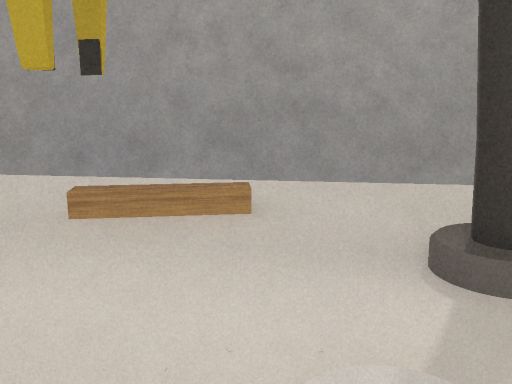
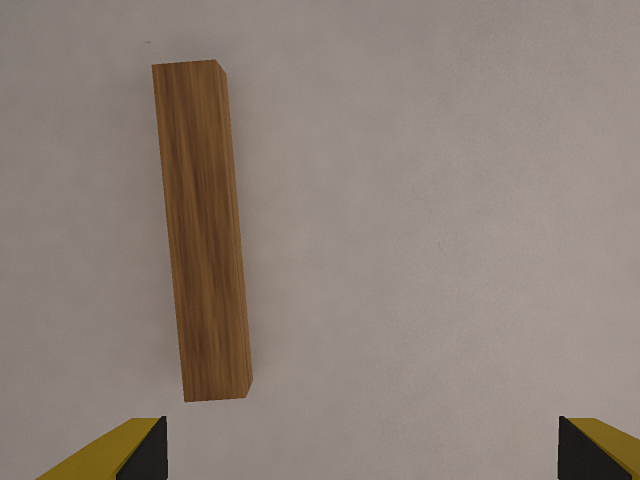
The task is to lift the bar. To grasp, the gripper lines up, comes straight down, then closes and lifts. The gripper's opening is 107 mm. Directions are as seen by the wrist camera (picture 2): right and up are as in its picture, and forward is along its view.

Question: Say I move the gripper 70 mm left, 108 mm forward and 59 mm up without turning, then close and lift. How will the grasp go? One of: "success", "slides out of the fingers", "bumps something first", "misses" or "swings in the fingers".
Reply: success
